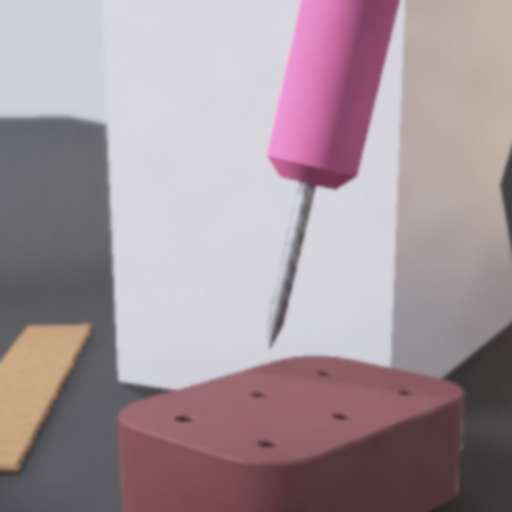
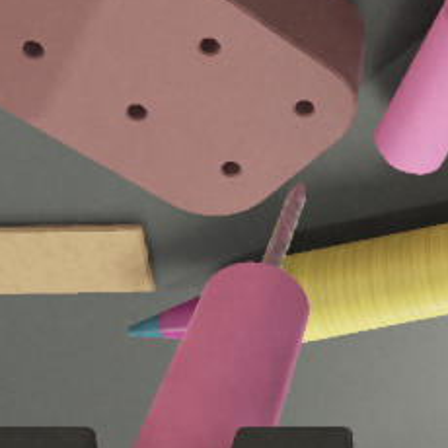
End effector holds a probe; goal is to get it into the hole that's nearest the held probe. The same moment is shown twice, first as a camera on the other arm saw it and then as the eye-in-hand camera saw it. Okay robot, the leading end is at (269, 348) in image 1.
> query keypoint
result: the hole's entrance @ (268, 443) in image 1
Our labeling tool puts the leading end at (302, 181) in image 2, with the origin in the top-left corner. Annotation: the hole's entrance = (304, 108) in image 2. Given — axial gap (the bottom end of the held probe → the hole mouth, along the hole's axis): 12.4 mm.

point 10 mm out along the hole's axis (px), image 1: (268, 365)
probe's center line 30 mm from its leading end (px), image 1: (329, 90)
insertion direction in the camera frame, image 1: [0.00, 0.95, 0.32]
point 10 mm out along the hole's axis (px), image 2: (293, 167)
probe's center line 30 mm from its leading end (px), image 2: (232, 370)
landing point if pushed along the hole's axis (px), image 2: (314, 108)
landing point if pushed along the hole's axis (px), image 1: (269, 447)
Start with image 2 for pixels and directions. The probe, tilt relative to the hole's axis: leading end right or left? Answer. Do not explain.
right
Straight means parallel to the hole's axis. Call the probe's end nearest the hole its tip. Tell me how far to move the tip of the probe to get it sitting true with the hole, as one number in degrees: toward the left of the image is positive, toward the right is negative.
7°
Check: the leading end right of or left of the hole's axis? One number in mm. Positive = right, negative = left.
1.3
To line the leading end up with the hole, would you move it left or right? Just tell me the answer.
left
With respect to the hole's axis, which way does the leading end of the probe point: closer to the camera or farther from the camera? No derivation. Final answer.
farther
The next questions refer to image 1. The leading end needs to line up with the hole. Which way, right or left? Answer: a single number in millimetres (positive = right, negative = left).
-0.1
